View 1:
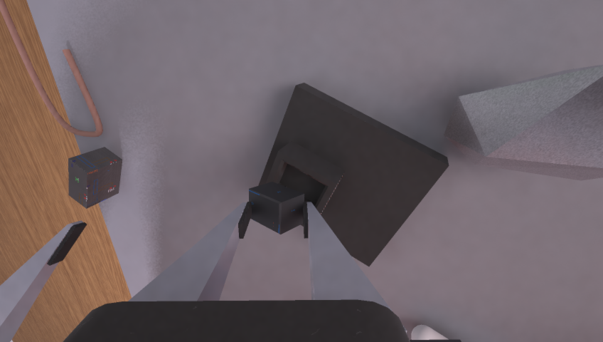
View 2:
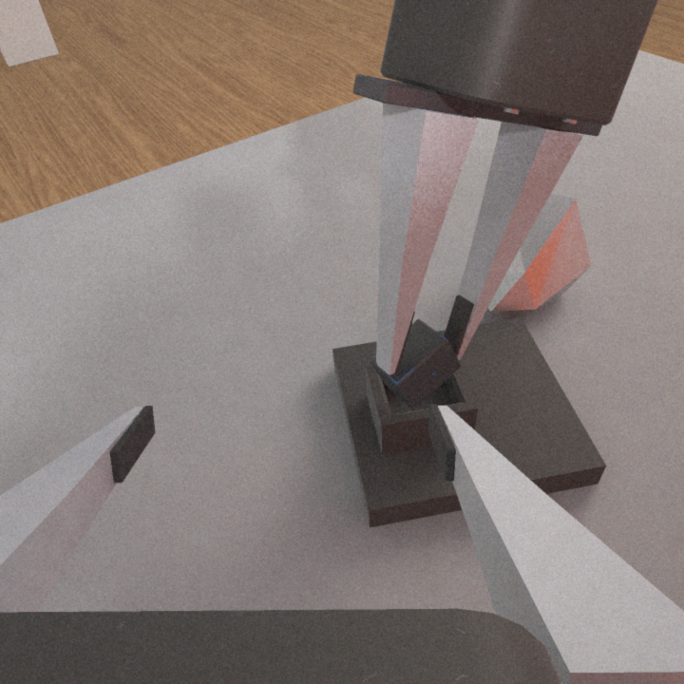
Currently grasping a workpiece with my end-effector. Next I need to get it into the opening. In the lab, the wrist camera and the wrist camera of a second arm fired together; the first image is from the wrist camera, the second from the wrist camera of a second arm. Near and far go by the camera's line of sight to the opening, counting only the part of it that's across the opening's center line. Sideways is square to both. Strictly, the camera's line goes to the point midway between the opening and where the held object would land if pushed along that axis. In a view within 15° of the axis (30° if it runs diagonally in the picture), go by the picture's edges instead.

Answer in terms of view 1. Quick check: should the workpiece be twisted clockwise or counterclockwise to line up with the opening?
clockwise
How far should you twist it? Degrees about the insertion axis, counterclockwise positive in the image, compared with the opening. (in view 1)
-24
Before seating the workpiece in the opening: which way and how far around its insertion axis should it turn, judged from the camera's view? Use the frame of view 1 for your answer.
clockwise 24°
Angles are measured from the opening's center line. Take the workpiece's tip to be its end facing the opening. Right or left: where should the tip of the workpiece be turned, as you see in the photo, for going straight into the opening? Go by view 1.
left
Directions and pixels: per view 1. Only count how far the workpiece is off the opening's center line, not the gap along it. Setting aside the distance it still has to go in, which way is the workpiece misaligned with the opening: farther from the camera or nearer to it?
Farther
